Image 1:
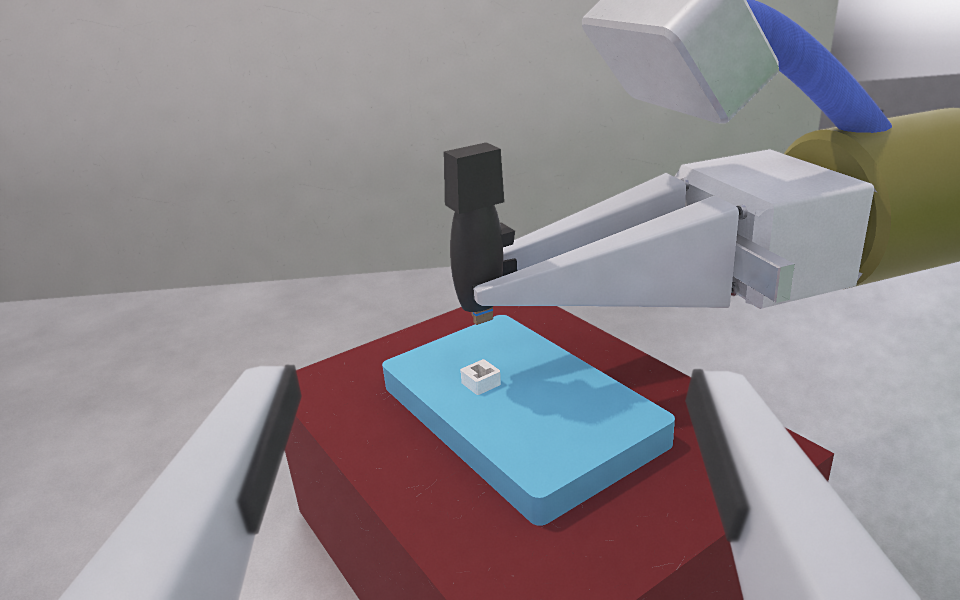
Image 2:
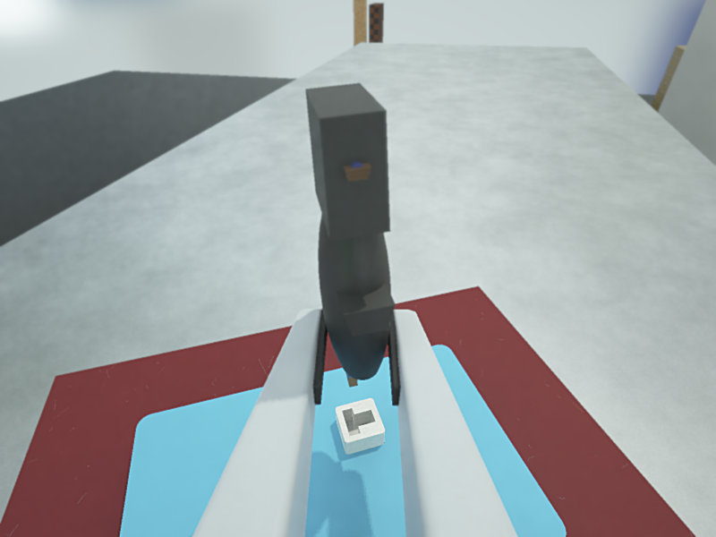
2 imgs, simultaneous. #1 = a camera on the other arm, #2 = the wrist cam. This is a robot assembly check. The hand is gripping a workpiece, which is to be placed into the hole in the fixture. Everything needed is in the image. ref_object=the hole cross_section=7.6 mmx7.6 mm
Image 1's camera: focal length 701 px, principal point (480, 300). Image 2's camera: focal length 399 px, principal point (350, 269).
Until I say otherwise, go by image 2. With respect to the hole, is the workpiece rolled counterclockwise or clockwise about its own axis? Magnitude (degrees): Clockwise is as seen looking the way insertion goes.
clockwise, 5°
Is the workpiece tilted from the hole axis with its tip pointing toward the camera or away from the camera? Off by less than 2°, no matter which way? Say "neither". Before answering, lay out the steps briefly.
If it were straight, the workpiece would be seen about 38° from end-on
It's seen about 38° from end-on
Its tail end leans 38 - 38 = 0°
Answer: neither
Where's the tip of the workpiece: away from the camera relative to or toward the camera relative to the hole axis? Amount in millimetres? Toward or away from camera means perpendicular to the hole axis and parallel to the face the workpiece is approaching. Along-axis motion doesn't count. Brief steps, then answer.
Image 2: tip at (360, 373), hole at (359, 419)
Image 1: tip at (479, 318), hole at (480, 370)
Let g be the gap along the axis, d the offset away from image 2's camera, and s the offset to the right in image 2
s ≈ 0.3 mm
In image 2 it looks 9.8 mm out along the axis: 0.54 g + 0.84 d = 9.8
In image 1 it looks 17.5 mm out along the axis: 0.84 g - 0.15 d + 0.53 s = 17.5
Solving: g = 20.4 mm, d = -1.4 mm
Answer: toward, 1.4 mm
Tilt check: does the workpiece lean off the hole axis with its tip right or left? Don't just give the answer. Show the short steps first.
Tip at (360, 373)
50 mm back along its center line: (346, 161)
If it were straight, that would be at (359, 158)
The difference has a component of 13.7 px left
At about 6.69 px/mm, that's 13.7 / 6.69 = 2.0 mm
Its tail end leans asin(2.0 / 50) = 2° that way, so its tip points right
Answer: right
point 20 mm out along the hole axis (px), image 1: (476, 320)
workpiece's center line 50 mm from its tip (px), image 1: (473, 178)
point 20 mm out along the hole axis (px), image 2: (359, 369)
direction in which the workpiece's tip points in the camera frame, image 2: [0.06, 0.79, 0.61]
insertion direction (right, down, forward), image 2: [0.02, 0.80, 0.60]
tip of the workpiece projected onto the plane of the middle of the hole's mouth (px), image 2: (360, 424)
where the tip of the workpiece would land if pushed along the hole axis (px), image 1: (483, 368)
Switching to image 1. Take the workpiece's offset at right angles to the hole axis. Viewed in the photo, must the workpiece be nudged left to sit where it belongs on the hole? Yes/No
Yes
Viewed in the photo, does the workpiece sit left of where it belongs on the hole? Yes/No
No
